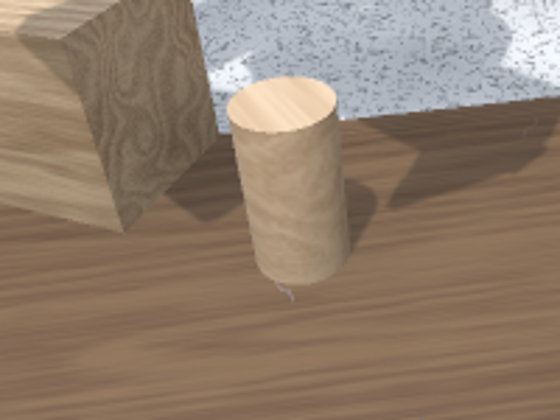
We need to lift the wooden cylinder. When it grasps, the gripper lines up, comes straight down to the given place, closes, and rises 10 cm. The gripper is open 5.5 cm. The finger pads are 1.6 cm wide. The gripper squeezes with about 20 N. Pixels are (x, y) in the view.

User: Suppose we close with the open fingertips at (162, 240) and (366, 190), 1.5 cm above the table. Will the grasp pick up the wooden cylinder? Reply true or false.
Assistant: true
